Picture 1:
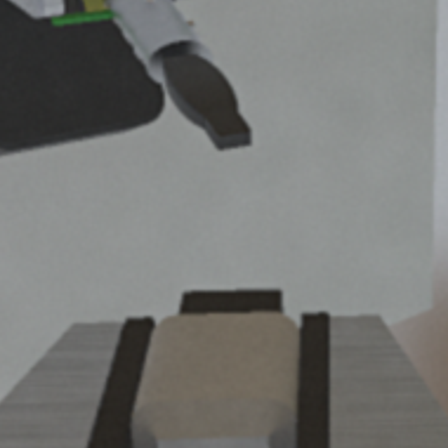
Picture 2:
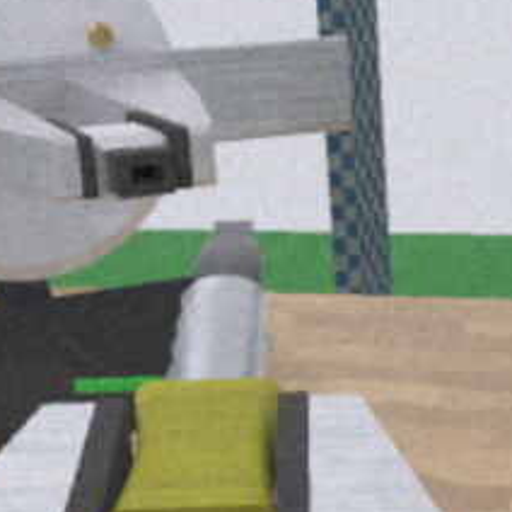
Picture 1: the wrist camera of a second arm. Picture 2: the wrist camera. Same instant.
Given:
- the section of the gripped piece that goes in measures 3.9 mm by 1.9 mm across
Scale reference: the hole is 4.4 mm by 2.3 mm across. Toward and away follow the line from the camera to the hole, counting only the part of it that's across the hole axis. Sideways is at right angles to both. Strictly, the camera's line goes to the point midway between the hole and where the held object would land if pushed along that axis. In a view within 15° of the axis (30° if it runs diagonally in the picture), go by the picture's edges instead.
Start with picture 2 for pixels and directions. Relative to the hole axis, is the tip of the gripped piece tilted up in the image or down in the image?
Up
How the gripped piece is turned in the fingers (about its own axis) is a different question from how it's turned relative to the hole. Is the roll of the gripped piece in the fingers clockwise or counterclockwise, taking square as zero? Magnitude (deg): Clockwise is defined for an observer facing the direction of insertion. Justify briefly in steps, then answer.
Across its tip, its midline runs from (217, 228) to (250, 227)
Square in the fingers, that would run from (217, 228) to (250, 227)
So it's rolled about 0°
=> 0°
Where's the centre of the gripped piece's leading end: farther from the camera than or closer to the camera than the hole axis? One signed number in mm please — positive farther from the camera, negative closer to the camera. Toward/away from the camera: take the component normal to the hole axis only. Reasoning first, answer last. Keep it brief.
Tip at (233, 227), hole at (147, 174)
Gap along the axis ≈ 46.9 mm
Pushed straight in, it lands at (129, 175)
Its miss has a component of 15.4 px closer to the camera
Scale that way ≈ 7.49 px/mm
Offset = 15.4 / 7.49 = 2.1 mm
=> -2.1
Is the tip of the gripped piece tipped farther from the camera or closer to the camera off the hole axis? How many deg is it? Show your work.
Tip at (233, 227)
50 mm back along its center line: (210, 433)
If it were straight, that would be at (423, 322)
The difference has a component of 128.0 px closer to the camera
At about 11.86 px/mm, that's 128.0 / 11.86 = 10.8 mm
Its rear end leans asin(10.8 / 50) = 12° that way, so its tip points farther from the camera
=> 12° farther
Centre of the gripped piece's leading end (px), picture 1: (235, 141)
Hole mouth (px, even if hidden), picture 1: (234, 321)
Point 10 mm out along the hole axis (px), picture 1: (240, 273)
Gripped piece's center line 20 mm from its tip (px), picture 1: (185, 70)
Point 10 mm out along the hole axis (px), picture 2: (166, 183)
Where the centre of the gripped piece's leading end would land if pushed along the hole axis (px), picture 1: (204, 322)
